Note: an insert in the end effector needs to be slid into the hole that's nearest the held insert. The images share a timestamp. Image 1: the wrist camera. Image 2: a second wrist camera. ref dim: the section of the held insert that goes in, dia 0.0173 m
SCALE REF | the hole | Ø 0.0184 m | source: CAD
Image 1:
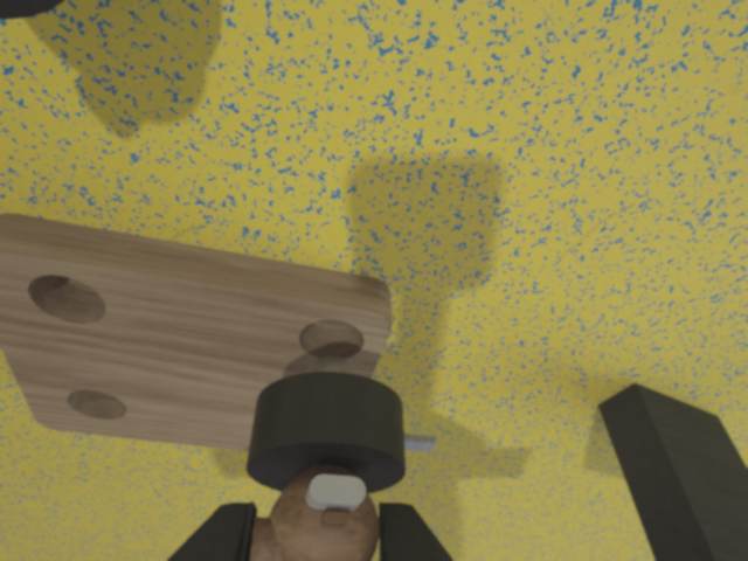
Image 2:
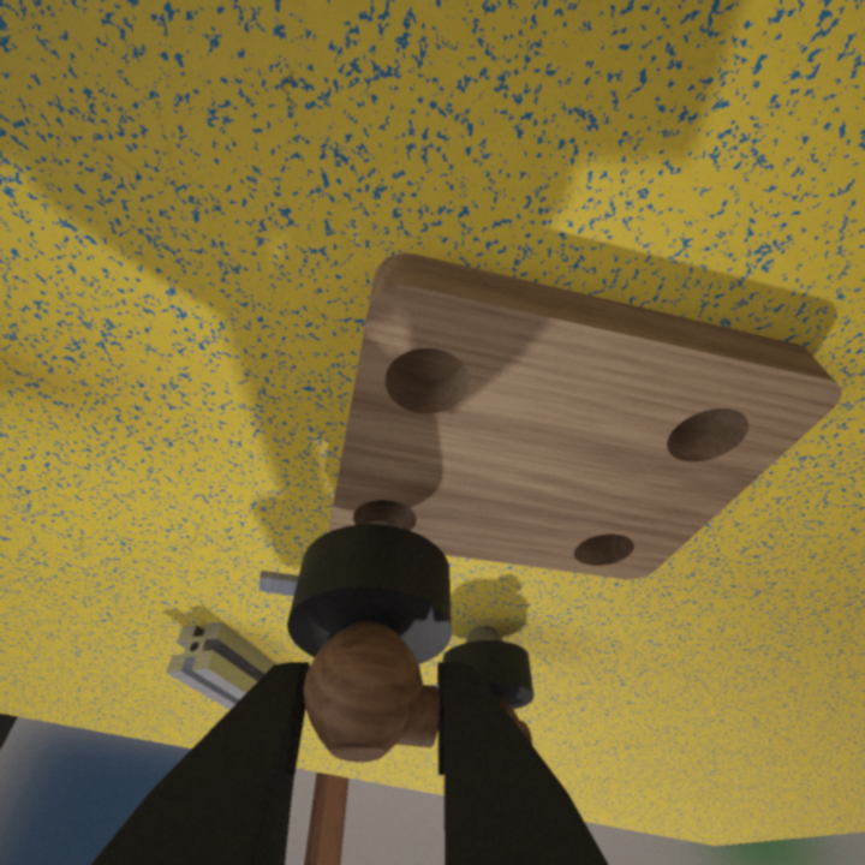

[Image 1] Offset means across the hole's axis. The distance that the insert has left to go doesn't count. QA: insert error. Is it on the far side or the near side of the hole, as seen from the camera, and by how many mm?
Far side, 2.8 mm
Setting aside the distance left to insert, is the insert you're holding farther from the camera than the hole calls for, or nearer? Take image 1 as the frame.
Farther
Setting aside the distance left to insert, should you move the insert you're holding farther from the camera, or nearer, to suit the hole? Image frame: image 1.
Nearer
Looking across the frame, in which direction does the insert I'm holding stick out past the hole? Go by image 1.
To the right.
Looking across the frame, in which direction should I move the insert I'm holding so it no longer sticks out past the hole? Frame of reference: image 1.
To the left.
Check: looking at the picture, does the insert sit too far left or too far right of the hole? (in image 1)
Too far right
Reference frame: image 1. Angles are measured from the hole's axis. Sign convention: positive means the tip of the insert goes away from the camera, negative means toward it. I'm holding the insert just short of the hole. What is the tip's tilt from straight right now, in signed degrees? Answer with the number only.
-5
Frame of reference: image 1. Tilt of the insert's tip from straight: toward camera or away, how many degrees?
Toward, 5°
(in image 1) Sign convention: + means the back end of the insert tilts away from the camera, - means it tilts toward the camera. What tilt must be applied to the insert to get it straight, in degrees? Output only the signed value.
-5
